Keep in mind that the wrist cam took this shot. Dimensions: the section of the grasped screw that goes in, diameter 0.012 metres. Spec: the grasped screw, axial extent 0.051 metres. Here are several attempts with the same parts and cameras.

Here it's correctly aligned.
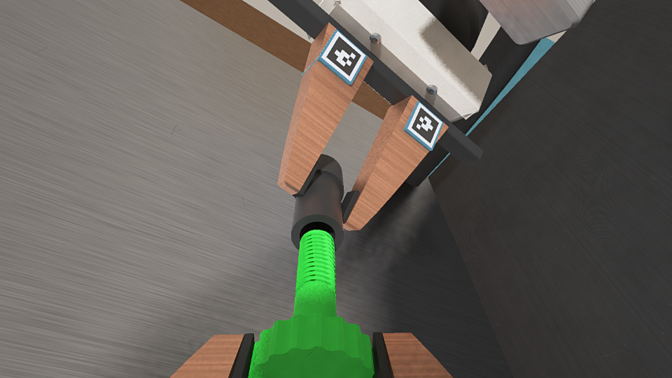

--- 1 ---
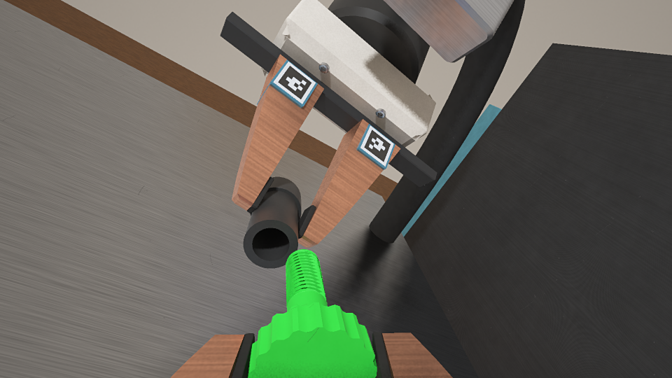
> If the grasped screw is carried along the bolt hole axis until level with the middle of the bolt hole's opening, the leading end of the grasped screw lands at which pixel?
(302, 262)
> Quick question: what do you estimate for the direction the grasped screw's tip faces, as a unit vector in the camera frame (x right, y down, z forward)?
[-0.14, -0.31, 0.94]

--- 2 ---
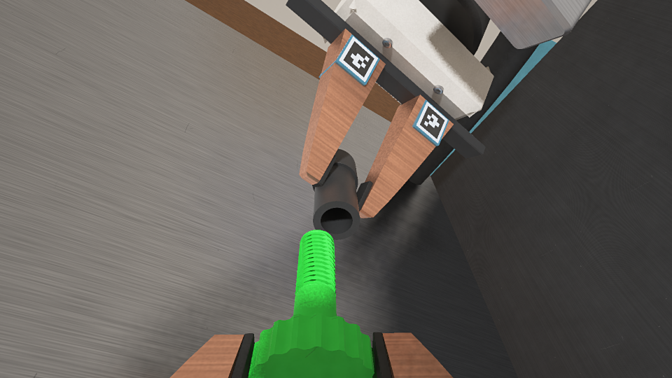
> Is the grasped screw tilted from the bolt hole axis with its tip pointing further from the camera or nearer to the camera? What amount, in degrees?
0°
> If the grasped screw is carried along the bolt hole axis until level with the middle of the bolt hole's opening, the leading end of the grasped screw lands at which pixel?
(318, 213)
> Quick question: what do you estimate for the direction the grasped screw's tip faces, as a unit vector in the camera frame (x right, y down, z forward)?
[-0.03, -0.50, 0.87]

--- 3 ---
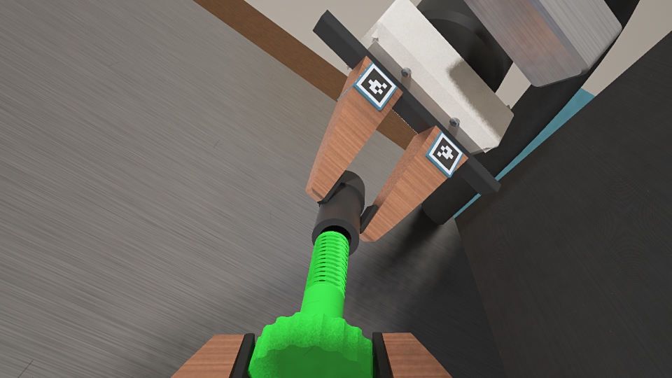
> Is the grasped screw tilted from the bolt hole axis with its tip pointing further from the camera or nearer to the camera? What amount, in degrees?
4° nearer
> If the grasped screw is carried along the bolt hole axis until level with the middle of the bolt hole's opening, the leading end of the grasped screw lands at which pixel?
(336, 223)
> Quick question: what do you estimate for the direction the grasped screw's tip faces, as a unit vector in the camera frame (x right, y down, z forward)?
[0.08, -0.48, 0.87]

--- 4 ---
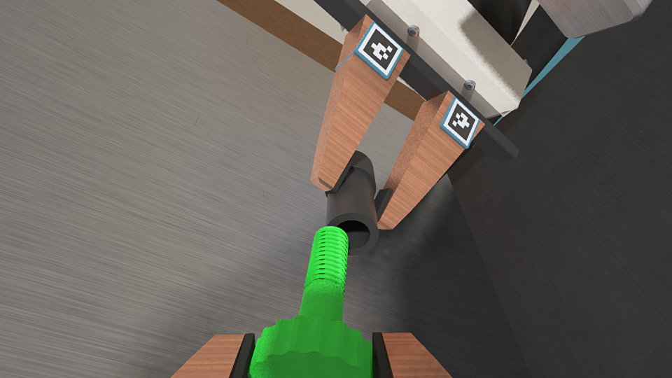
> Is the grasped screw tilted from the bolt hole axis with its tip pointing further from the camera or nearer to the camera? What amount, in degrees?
1° nearer
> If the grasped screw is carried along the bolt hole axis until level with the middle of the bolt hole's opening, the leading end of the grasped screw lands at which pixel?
(331, 235)
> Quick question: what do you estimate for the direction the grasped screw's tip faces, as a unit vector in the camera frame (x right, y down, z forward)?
[0.08, -0.54, 0.84]

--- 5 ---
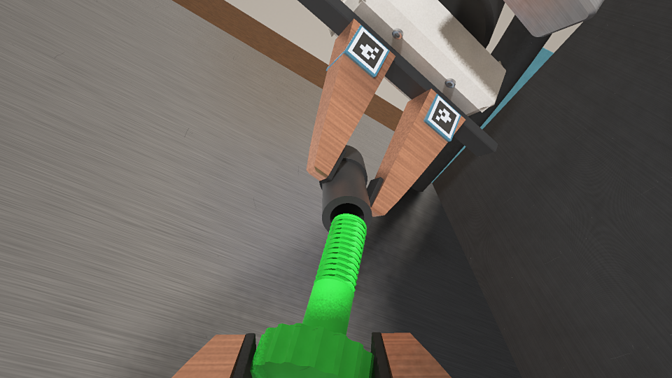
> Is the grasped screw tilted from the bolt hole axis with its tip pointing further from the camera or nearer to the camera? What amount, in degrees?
13° nearer
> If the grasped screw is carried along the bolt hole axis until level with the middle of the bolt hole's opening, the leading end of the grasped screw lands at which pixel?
(347, 204)
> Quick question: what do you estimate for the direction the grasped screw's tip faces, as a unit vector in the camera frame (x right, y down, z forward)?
[0.21, -0.66, 0.73]
